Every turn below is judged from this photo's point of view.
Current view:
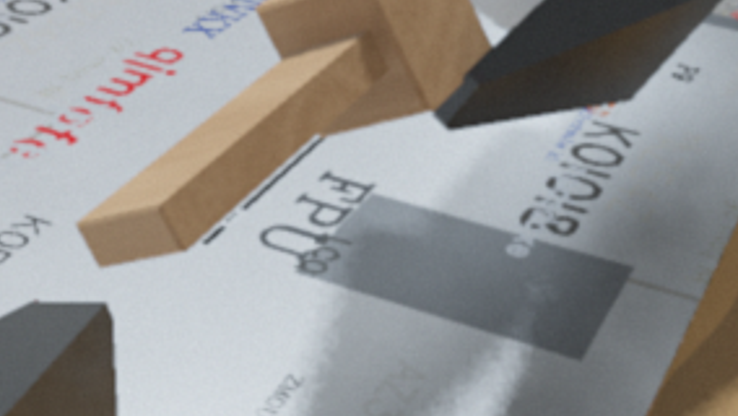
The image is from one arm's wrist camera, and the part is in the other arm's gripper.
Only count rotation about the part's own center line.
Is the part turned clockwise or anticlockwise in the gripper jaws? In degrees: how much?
clockwise, 29°
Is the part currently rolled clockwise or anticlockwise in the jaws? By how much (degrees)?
clockwise, 29°
